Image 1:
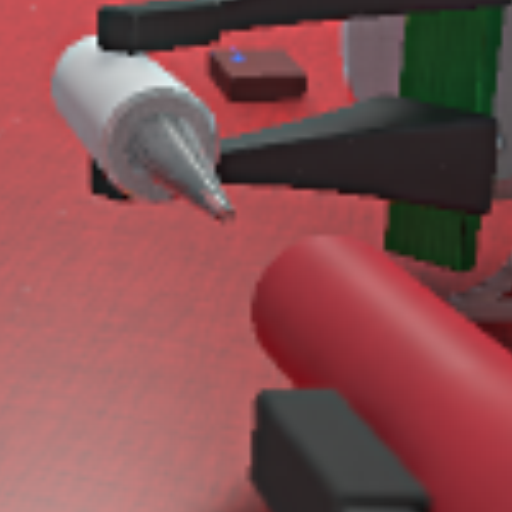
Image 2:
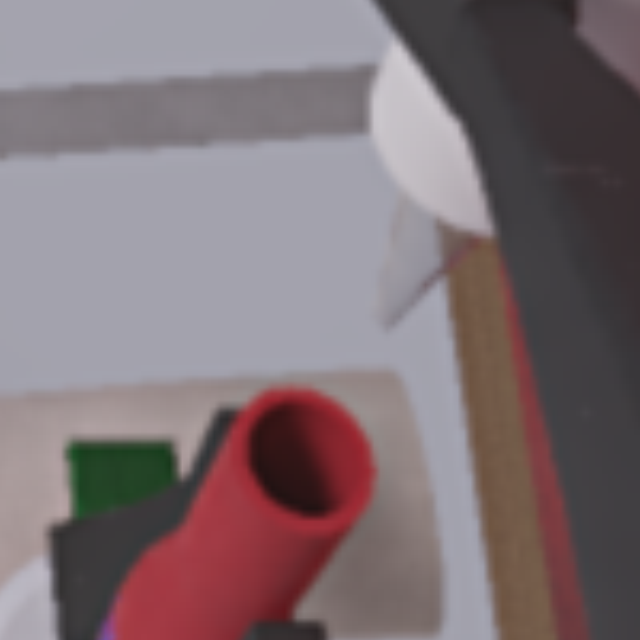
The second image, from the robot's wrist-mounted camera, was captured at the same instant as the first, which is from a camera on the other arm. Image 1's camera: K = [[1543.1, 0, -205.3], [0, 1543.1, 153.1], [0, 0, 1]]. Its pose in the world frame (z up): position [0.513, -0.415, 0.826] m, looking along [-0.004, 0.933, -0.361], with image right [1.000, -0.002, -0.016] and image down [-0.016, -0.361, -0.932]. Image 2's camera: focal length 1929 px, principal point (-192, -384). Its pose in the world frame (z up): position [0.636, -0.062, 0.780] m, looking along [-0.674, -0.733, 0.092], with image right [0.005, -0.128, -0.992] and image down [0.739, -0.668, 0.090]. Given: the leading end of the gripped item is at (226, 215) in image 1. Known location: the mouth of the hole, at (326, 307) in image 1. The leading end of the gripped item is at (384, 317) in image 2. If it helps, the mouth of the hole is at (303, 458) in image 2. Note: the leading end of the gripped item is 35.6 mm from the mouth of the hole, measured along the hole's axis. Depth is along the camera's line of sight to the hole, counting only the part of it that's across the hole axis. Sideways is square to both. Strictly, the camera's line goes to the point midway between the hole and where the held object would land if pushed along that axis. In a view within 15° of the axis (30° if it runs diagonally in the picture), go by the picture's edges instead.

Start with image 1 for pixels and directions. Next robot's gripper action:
It's lined up and straight, so guide it straight in.
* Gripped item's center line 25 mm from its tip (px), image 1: (178, 165)
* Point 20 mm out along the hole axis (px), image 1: (267, 250)
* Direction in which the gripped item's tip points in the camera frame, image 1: [0.00, 0.24, -0.97]
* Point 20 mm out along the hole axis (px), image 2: (344, 385)
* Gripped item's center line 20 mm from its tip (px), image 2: (436, 221)
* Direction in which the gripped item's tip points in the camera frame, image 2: [0.00, 0.67, 0.74]
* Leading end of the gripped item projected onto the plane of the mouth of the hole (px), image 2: (304, 455)
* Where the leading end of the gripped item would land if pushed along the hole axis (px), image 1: (323, 309)
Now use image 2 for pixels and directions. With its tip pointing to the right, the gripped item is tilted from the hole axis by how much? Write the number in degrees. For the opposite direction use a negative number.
1
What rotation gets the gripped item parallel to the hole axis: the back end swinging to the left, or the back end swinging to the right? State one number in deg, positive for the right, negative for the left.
1
